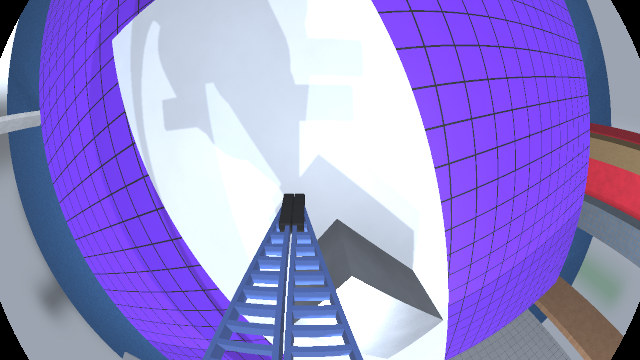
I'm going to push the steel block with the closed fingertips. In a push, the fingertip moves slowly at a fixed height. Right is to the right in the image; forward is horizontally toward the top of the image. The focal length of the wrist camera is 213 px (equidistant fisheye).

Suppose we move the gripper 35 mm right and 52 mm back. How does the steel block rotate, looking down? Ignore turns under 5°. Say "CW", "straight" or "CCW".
straight
